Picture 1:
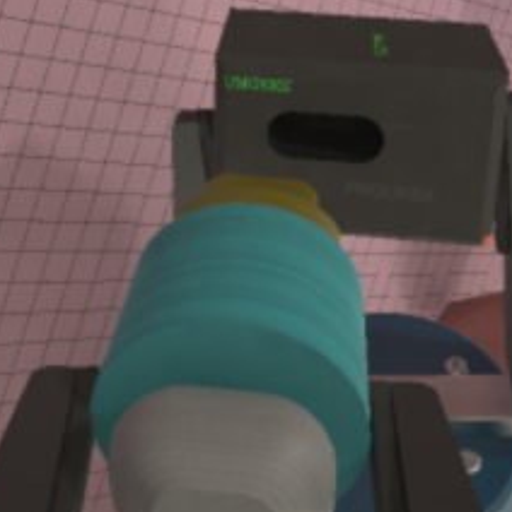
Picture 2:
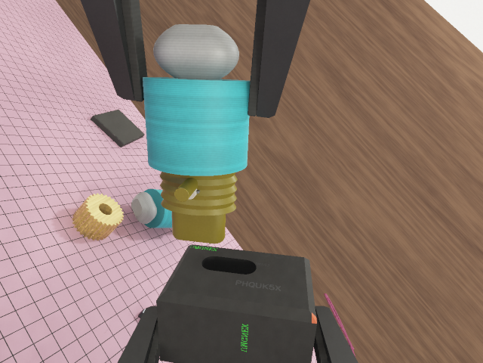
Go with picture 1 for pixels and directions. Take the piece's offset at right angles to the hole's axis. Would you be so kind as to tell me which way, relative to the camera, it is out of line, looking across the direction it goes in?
Away from the camera
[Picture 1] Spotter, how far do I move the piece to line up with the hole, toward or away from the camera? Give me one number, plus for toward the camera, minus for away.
+4.8 mm
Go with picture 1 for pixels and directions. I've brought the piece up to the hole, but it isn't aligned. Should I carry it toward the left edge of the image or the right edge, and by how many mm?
The right edge, 9.5 mm
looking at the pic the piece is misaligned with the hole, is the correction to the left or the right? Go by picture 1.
to the right
